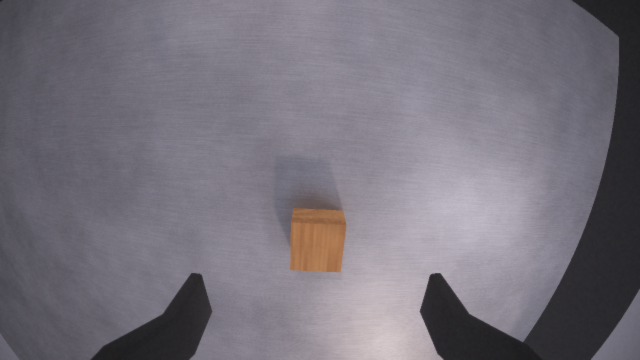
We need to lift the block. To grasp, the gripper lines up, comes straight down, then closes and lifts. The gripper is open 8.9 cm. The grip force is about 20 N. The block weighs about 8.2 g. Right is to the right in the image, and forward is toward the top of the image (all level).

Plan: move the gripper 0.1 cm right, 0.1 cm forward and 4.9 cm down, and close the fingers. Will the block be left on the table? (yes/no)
no

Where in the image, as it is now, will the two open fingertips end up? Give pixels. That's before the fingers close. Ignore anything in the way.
(237, 235) and (397, 235)
